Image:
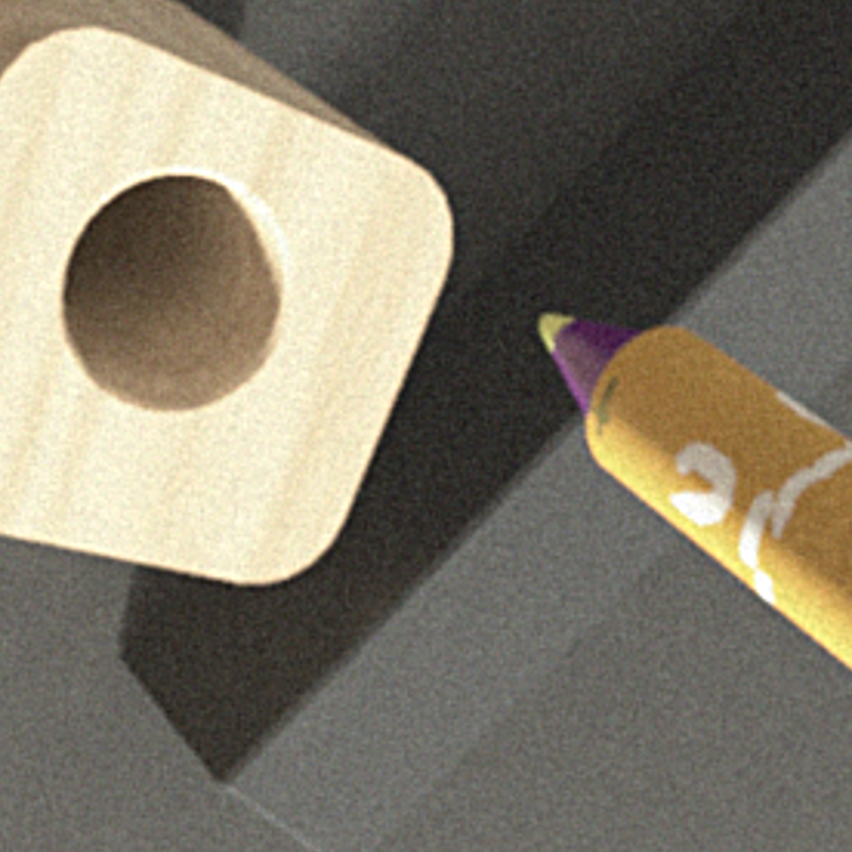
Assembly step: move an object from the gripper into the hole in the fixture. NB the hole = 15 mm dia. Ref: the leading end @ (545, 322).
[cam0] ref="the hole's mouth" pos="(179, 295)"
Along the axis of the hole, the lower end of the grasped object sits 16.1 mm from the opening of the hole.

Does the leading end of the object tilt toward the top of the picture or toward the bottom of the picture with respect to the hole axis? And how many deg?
1 degree up
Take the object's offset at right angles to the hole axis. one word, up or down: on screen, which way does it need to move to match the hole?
down
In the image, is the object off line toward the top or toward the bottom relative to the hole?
Toward the top
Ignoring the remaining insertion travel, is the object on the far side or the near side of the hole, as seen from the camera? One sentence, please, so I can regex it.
It is on the far side.
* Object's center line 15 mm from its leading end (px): (682, 425)
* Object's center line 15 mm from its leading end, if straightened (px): (682, 421)
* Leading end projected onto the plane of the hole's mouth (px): (421, 231)
